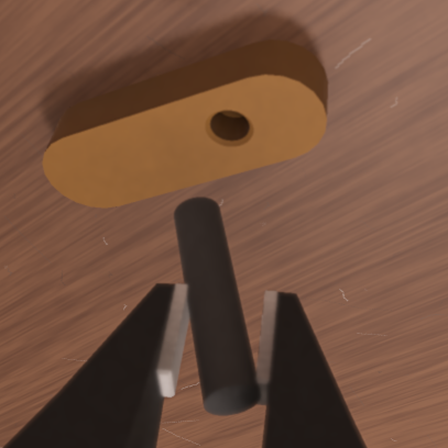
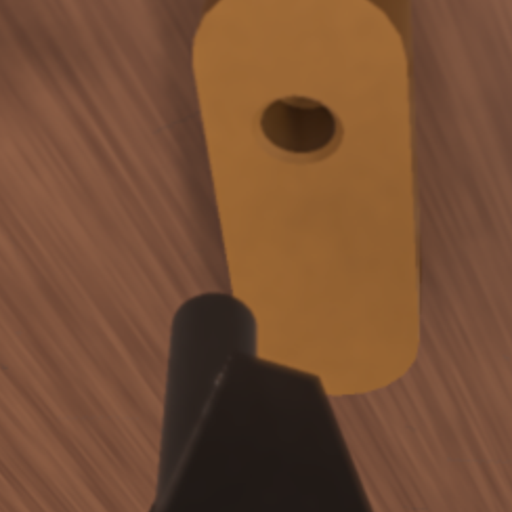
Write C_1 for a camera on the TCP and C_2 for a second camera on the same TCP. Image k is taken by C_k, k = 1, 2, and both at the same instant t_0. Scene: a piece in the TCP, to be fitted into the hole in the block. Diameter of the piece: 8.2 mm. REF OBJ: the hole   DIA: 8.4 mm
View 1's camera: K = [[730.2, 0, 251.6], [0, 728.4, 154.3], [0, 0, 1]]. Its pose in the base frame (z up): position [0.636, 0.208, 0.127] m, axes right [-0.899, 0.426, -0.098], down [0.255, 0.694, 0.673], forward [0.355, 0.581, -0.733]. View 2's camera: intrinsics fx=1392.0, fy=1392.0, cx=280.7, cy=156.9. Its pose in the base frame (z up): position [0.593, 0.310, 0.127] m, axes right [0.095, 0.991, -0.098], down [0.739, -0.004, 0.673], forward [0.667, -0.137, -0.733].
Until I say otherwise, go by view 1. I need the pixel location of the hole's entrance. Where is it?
(229, 128)
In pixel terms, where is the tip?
(197, 213)
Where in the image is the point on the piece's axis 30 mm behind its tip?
(225, 364)
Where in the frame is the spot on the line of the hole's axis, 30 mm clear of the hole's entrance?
(208, 237)
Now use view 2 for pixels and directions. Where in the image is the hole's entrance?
(297, 130)
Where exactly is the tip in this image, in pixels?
(214, 328)
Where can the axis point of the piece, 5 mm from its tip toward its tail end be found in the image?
(212, 359)
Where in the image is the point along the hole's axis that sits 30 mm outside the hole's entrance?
(268, 340)
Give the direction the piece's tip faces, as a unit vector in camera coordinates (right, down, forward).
[-0.02, -0.46, 0.89]
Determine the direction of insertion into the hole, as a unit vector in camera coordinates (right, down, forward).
[0.10, -0.67, 0.73]
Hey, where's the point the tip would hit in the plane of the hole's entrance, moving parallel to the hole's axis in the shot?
(249, 128)
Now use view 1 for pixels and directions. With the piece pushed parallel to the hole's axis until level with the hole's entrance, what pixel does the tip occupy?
(218, 109)
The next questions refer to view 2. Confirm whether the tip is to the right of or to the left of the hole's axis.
left
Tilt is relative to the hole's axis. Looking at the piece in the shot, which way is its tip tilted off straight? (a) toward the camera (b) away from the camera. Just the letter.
b
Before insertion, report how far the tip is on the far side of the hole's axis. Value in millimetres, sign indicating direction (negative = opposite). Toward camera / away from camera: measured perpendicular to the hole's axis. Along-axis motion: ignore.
0.9
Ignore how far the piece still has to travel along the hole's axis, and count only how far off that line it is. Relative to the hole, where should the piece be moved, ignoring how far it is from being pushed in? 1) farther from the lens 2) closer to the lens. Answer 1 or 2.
2
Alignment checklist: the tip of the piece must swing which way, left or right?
right
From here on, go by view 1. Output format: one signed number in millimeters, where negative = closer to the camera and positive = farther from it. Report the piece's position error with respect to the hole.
-4.5
